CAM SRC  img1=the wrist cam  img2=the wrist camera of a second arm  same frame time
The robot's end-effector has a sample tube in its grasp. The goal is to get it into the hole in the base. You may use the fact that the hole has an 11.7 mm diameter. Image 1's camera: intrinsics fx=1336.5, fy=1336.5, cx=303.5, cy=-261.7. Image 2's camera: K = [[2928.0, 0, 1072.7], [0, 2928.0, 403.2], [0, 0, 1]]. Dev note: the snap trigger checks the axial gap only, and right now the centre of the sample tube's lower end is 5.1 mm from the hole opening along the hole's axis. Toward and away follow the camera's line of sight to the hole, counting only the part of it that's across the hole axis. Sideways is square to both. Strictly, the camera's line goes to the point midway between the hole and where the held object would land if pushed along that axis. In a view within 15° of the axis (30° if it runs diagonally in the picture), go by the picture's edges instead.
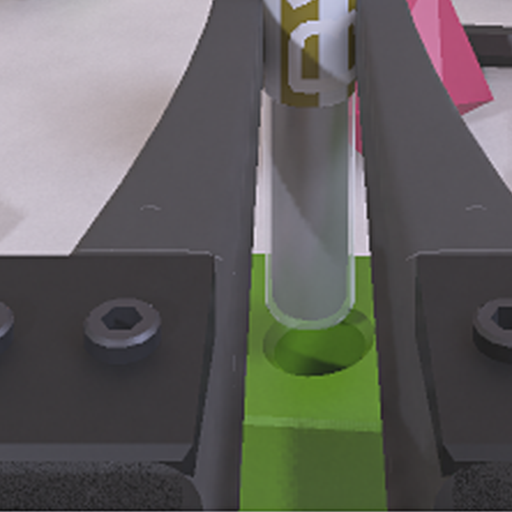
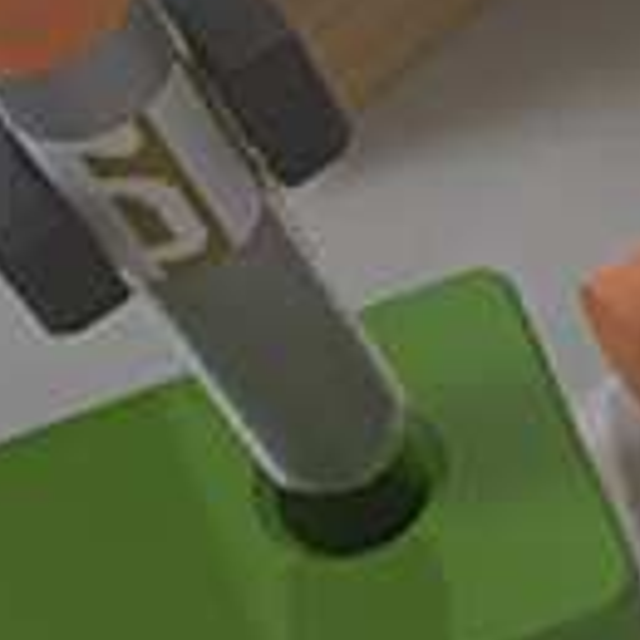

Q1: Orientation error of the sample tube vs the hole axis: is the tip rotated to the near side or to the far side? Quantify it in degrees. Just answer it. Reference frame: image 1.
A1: far side, 1°
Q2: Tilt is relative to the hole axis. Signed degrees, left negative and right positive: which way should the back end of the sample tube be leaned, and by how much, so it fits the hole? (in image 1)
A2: -7°
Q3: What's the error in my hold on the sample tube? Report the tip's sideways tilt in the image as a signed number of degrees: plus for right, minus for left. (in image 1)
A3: -7°
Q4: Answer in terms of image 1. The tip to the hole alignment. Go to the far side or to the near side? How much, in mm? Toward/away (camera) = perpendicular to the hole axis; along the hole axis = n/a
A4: far side, 0.4 mm
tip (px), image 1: (309, 305)
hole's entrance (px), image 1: (318, 338)
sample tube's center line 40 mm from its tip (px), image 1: (309, 4)
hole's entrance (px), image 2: (350, 478)
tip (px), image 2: (337, 431)
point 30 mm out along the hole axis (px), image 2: (245, 229)
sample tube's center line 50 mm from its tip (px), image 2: (43, 6)
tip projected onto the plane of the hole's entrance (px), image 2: (353, 470)
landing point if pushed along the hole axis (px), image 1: (314, 341)
